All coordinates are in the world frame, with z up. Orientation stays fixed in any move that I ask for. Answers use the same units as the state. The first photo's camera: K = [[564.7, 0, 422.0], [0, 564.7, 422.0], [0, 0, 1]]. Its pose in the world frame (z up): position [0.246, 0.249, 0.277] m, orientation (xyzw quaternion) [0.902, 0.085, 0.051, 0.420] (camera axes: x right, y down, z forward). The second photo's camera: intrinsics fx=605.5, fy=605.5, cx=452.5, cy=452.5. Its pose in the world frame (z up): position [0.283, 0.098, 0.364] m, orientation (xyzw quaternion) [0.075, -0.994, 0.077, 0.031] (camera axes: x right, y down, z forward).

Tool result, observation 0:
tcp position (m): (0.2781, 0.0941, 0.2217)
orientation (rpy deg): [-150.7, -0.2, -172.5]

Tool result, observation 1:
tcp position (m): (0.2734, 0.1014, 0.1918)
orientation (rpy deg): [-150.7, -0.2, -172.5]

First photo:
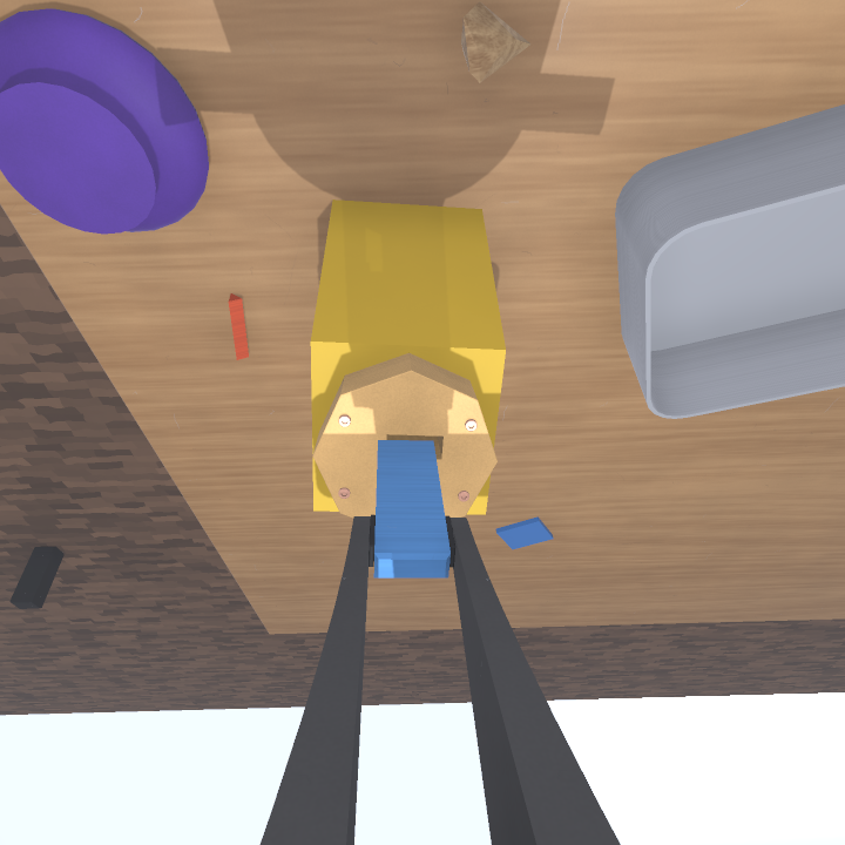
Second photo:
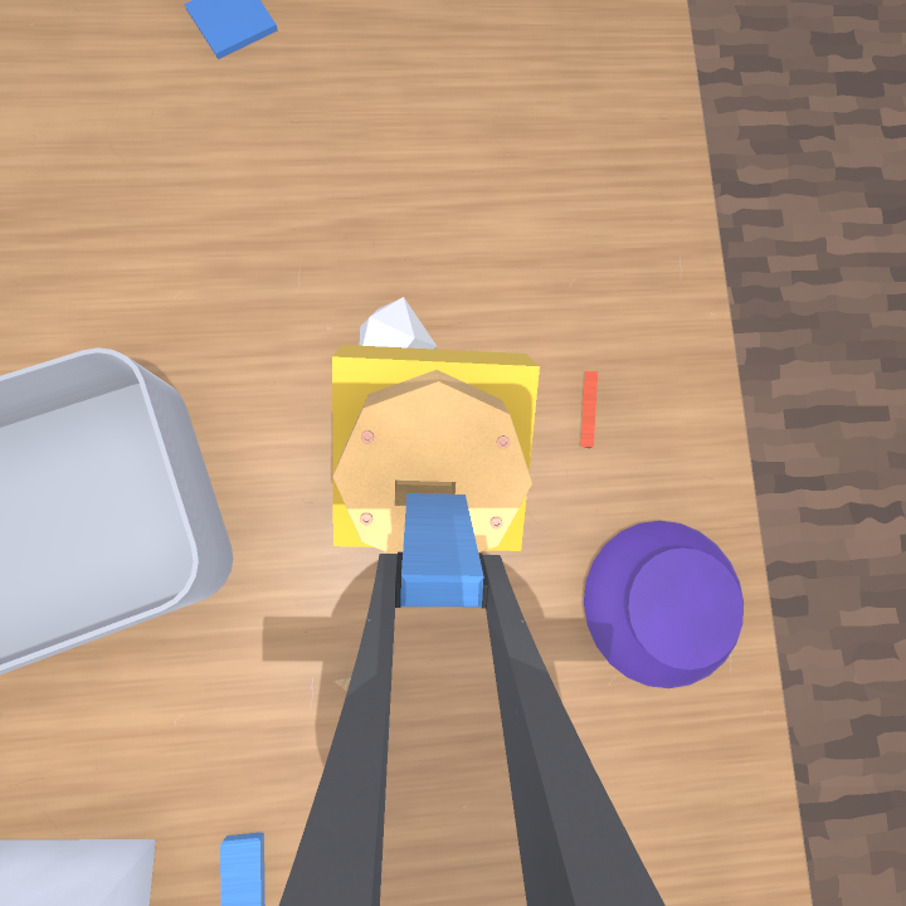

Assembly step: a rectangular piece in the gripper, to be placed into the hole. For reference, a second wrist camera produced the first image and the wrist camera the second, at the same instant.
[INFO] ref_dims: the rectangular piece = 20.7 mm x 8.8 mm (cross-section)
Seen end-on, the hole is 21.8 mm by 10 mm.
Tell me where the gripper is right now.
(0.2734, 0.1014, 0.1918)
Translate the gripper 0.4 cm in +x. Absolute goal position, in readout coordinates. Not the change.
(0.2774, 0.1014, 0.1918)
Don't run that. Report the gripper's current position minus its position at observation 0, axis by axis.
(-0.0047, 0.0073, -0.0299)
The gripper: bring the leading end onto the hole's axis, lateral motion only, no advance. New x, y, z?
(0.2773, 0.1004, 0.1926)
